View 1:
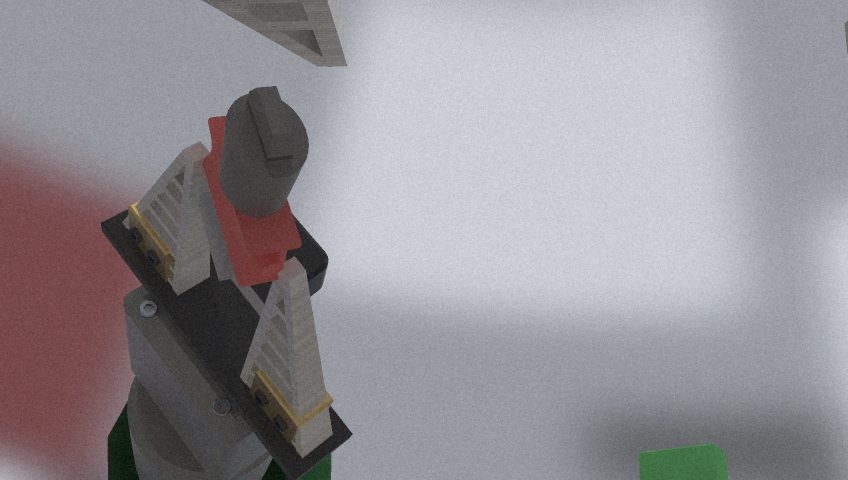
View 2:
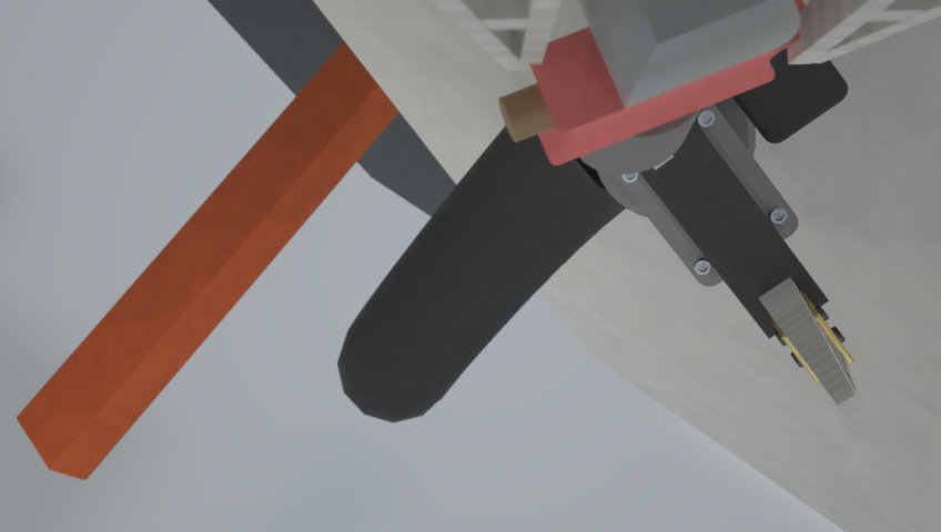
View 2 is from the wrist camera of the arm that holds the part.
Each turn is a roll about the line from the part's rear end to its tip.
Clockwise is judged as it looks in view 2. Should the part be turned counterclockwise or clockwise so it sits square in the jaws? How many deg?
20° clockwise
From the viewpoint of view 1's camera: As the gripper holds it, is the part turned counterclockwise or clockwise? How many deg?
20° clockwise
